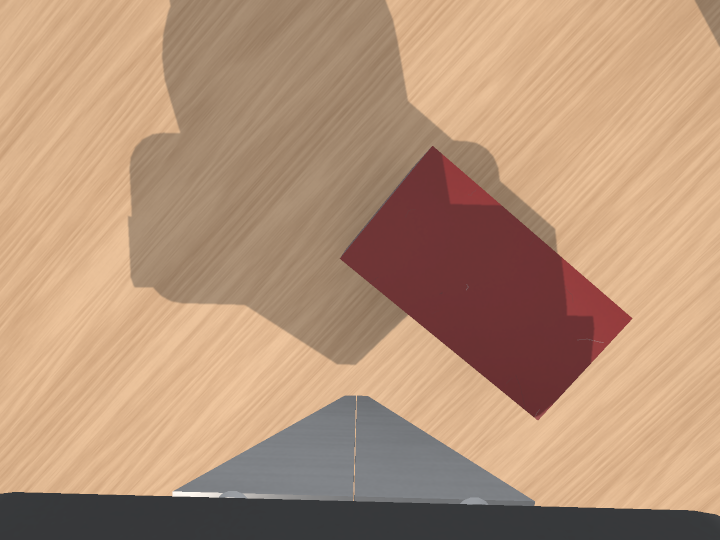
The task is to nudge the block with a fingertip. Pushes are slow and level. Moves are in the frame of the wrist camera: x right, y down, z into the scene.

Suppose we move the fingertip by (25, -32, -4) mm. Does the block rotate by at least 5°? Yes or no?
No

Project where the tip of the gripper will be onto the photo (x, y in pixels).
(453, 304)

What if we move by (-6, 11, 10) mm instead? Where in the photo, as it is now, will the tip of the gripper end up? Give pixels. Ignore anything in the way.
(334, 446)

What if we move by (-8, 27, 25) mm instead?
(332, 472)

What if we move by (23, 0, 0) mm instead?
(440, 421)
